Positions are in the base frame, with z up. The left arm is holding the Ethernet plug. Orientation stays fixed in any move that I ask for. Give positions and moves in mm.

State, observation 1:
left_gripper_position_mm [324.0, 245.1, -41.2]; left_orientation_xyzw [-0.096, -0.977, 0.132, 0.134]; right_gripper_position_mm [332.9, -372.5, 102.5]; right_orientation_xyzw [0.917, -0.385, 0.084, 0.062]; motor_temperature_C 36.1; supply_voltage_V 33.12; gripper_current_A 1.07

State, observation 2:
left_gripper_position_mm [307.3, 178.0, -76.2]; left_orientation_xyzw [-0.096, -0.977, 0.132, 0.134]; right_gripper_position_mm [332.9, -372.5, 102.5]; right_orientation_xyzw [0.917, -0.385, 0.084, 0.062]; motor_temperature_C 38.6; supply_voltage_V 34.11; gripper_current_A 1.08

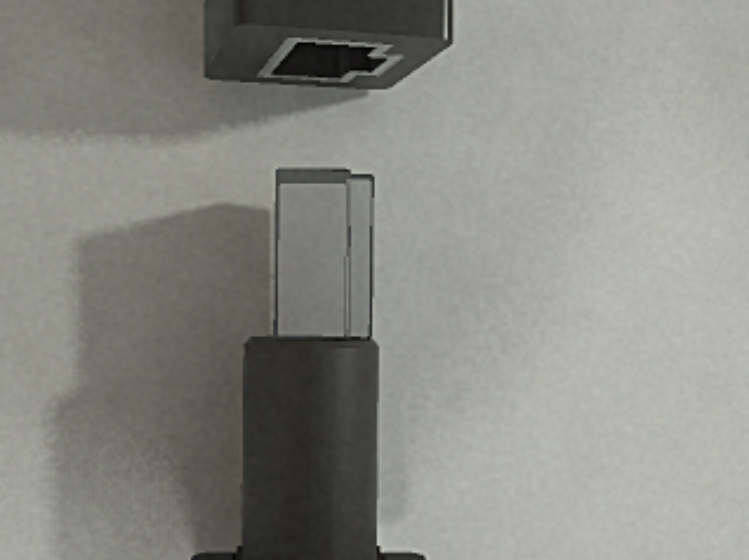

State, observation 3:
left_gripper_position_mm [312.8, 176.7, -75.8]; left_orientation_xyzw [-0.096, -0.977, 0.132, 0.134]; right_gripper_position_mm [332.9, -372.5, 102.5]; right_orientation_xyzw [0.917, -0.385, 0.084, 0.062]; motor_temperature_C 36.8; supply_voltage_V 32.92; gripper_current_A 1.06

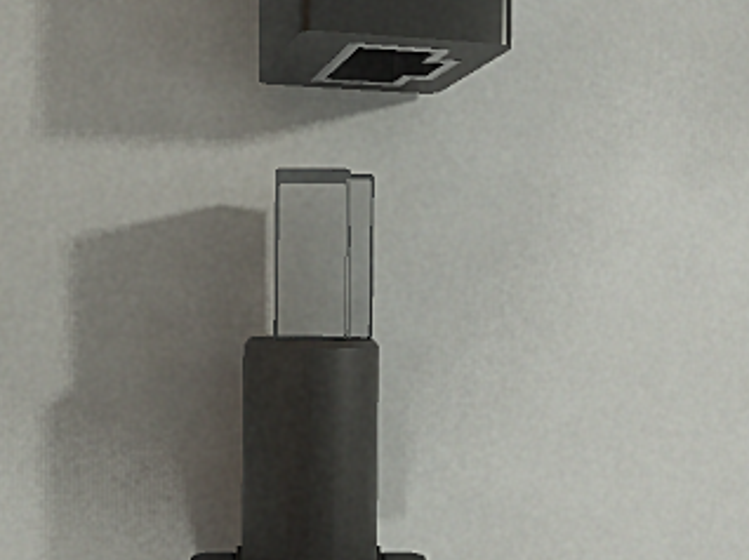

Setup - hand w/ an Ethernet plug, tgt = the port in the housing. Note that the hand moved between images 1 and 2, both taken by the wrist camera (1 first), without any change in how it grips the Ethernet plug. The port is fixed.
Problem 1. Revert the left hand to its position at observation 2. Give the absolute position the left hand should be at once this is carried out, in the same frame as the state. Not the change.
[307.3, 178.0, -76.2]
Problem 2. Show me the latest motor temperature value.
36.8 C
